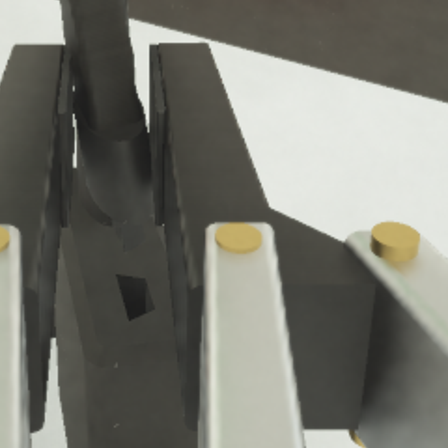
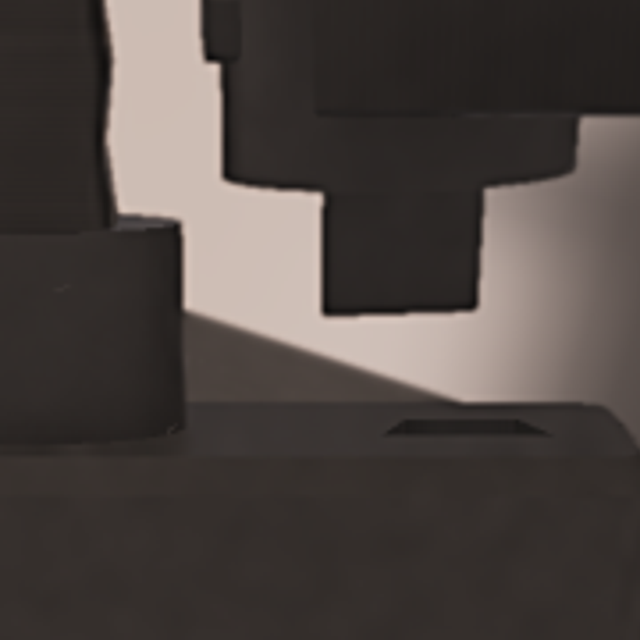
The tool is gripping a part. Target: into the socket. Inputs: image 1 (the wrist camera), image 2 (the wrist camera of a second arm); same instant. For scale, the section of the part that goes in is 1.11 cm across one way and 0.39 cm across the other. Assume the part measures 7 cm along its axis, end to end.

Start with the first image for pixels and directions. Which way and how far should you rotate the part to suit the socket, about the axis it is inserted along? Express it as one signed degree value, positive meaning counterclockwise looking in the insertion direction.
-4.3°

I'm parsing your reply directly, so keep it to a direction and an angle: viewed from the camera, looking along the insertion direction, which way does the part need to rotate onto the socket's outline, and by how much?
clockwise 4.3°

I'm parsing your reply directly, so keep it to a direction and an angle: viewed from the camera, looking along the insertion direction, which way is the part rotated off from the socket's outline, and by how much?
counterclockwise 4.3°

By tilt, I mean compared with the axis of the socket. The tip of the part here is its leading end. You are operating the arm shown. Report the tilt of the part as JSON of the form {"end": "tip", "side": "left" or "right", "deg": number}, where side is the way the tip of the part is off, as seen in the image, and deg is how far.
{"end": "tip", "side": "right", "deg": 7.4}

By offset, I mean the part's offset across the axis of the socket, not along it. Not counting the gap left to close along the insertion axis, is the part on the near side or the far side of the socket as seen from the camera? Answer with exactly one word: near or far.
far

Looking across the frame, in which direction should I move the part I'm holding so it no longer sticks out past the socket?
To the right.

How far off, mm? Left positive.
1 mm

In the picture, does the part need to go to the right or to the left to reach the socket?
It needs to go to the right.
